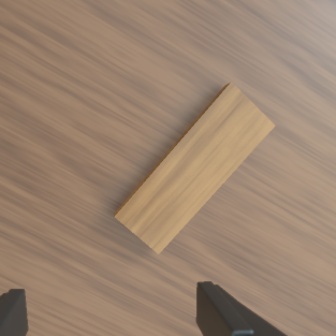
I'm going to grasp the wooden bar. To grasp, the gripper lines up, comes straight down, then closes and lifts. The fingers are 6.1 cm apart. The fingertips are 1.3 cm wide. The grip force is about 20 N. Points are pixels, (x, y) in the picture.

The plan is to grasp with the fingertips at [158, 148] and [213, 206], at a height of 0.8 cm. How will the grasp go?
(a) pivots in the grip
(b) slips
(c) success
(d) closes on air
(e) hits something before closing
c
